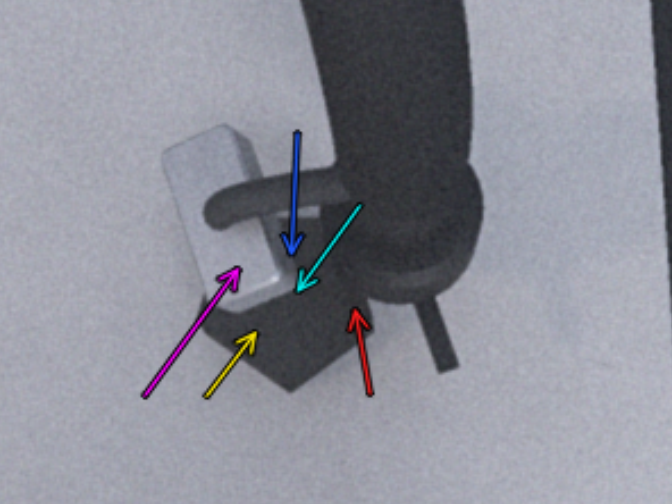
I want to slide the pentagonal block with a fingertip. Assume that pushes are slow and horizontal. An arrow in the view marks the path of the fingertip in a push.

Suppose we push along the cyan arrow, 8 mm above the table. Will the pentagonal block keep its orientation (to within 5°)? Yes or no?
Yes
